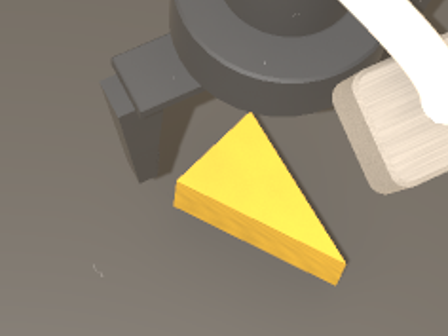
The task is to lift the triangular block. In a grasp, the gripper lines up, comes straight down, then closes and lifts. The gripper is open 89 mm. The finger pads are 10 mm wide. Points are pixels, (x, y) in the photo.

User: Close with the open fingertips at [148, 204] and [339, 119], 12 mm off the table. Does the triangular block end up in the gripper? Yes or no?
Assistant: Yes
